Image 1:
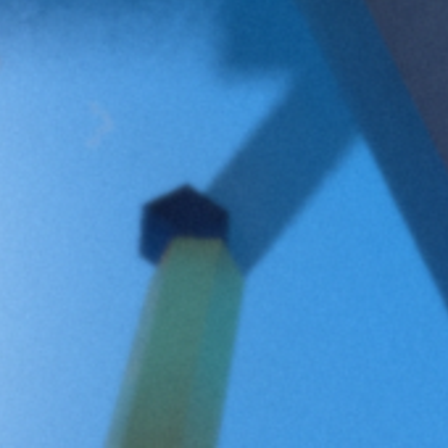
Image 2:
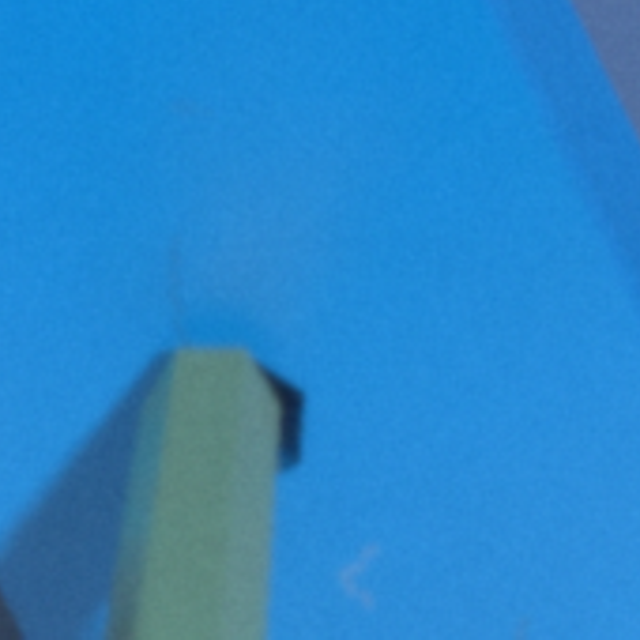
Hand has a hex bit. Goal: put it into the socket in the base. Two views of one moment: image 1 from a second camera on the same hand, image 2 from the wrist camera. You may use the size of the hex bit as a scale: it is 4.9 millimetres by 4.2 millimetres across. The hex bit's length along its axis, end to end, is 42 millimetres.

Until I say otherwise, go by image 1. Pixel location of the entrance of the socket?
[183, 233]

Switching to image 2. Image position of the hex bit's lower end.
[211, 402]

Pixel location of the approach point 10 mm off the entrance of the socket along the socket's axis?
[216, 575]

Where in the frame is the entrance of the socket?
[239, 424]

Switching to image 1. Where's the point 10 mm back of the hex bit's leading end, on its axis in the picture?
[175, 381]

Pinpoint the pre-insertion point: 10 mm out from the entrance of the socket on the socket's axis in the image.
[166, 326]

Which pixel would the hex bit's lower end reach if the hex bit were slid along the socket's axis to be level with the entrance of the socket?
[200, 263]

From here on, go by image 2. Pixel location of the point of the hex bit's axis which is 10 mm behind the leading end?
[195, 547]

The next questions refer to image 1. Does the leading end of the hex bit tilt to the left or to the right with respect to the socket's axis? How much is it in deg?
2 degrees right

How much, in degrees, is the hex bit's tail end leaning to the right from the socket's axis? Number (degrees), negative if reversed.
-2

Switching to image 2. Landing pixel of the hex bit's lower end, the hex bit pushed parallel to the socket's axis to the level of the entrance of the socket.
[215, 381]

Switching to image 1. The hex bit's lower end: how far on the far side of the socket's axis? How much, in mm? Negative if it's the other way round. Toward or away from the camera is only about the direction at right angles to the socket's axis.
+1.4

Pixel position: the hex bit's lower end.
[198, 277]

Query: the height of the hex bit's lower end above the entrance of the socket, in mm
1.6

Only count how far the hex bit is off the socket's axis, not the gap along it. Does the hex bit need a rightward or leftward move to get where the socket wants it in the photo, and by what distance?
Leftward, 1.1 mm

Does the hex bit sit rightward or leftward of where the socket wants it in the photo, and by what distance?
Rightward, 1.1 mm

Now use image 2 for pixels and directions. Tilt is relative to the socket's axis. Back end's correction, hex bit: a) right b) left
b
